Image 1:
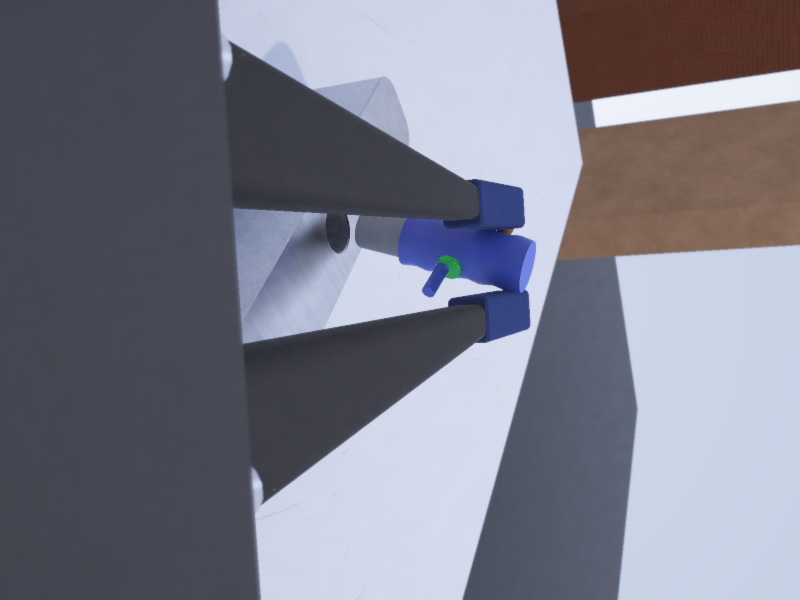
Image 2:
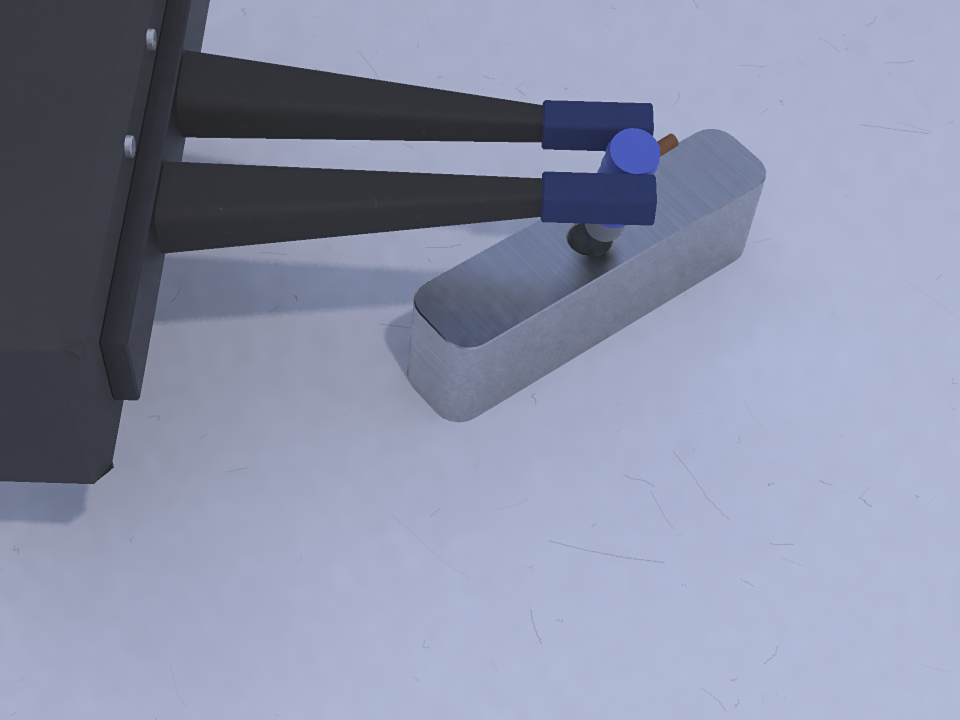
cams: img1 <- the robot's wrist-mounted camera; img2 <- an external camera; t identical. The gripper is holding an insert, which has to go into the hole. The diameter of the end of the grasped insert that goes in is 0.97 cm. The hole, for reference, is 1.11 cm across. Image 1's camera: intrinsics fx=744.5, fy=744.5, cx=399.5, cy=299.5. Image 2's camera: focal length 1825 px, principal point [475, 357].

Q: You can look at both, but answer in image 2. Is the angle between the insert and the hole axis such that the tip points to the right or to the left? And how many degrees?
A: Left, 5 degrees

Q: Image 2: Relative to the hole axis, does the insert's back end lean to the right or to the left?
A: Right

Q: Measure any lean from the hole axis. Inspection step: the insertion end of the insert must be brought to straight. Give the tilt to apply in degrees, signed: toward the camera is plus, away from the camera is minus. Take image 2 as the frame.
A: 16°

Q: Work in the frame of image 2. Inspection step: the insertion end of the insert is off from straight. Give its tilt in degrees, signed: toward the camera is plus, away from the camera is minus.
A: -16°

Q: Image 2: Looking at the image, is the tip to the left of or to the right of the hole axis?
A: Right

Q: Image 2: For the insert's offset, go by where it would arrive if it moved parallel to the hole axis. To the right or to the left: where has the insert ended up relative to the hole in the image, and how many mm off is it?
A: To the right, 2.8 mm
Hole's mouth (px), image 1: [338, 229]
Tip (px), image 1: [363, 227]
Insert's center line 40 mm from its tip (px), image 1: [526, 266]
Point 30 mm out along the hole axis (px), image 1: [458, 218]
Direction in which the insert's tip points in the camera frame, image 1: [-0.91, -0.25, 0.35]
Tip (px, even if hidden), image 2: [603, 224]
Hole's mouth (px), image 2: [589, 238]
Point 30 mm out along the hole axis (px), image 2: [606, 154]
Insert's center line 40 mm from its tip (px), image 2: [634, 151]
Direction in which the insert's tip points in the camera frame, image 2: [-0.11, 0.35, 0.93]
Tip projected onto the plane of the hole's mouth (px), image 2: [600, 238]
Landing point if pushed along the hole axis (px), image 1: [344, 229]

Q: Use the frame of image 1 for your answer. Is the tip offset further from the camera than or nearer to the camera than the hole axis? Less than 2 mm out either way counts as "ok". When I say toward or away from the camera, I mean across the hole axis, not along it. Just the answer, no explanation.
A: Further
